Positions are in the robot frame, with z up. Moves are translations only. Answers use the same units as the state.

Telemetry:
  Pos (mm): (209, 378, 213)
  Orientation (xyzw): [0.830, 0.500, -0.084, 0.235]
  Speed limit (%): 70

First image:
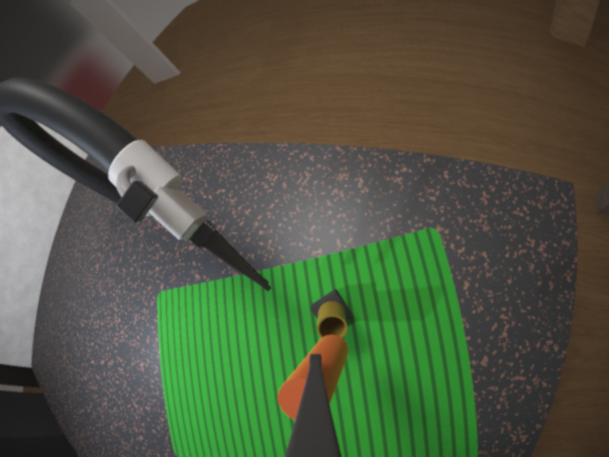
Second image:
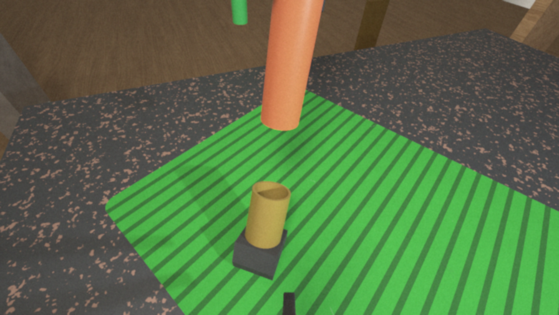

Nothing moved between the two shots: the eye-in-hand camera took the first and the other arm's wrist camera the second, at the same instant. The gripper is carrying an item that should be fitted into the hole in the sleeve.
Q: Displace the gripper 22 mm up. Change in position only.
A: (0, 0, 22)

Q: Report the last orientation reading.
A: [0.830, 0.500, -0.084, 0.235]
